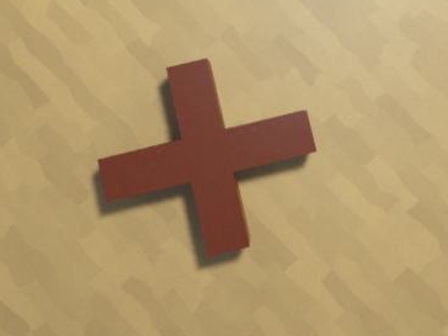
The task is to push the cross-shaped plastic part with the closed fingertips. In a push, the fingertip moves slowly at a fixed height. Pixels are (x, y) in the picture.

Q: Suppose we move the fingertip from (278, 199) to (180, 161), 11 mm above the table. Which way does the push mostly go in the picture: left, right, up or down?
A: left

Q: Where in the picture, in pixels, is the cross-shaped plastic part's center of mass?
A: (209, 154)

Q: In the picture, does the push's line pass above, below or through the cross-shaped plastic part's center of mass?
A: Below it

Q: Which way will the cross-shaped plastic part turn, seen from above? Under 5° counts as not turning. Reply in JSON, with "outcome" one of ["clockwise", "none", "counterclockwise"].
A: {"outcome": "clockwise"}
